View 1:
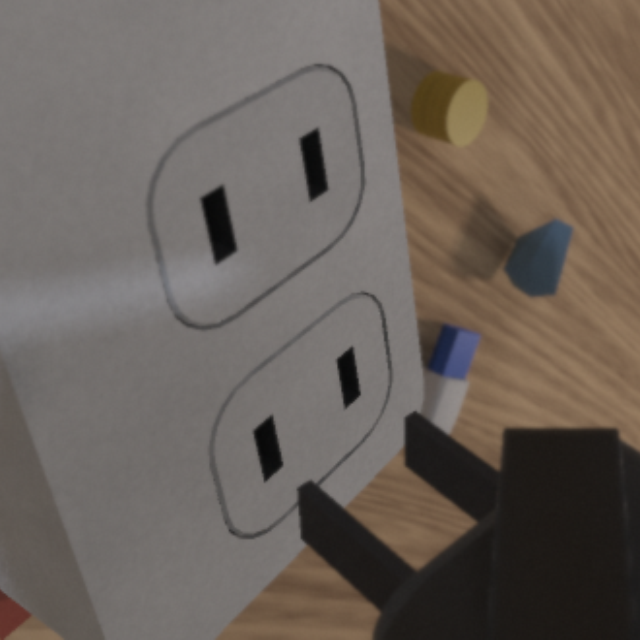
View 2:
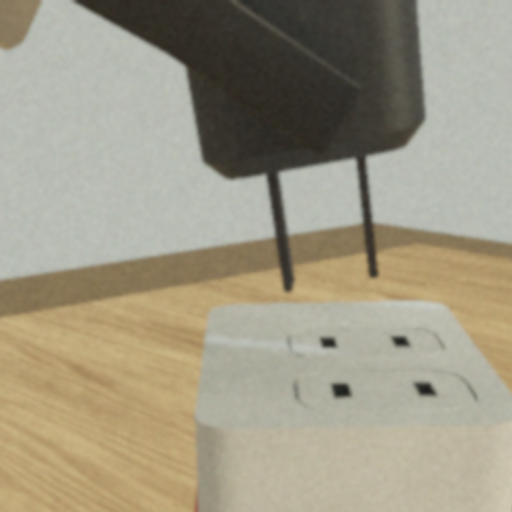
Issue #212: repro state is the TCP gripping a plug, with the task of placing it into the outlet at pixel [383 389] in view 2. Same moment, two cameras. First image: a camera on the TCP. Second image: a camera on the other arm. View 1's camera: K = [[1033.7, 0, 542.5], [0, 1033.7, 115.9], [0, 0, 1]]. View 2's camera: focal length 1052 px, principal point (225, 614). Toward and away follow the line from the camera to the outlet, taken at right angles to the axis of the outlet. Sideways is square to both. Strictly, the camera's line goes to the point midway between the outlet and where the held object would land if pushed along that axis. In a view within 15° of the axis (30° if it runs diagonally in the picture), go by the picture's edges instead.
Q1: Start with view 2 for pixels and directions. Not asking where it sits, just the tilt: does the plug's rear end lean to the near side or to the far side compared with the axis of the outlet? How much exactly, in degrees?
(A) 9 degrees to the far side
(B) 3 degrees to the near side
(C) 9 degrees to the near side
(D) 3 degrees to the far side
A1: B

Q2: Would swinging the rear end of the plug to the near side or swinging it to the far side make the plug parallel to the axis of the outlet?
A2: far side

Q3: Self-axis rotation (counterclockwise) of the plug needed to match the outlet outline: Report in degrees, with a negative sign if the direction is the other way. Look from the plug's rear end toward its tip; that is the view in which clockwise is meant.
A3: +5

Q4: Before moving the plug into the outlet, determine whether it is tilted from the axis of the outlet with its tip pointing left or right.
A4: right

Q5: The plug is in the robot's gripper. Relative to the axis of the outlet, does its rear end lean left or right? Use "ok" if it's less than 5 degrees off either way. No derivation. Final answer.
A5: left

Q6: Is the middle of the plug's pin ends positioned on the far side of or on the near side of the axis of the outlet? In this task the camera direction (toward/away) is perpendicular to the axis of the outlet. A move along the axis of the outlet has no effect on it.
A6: far side

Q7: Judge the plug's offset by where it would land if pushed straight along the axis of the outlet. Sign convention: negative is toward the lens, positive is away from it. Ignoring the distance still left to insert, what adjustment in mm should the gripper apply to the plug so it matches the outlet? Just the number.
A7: -5.5
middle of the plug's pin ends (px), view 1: (357, 470)
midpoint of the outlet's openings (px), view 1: (310, 411)
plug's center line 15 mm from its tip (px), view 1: (467, 560)
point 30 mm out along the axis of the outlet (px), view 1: (535, 524)
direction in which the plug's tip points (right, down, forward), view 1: [-0.75, -0.32, 0.58]
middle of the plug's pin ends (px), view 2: (331, 280)
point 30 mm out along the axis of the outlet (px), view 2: (393, 177)
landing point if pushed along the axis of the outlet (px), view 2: (328, 378)
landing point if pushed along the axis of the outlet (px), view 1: (248, 413)

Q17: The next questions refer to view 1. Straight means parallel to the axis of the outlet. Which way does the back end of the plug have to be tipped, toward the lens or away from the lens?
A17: Away from the lens

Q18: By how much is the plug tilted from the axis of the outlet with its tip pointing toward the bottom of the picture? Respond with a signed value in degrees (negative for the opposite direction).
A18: -9

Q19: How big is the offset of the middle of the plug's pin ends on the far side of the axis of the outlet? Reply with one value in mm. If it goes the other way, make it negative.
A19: -9.6
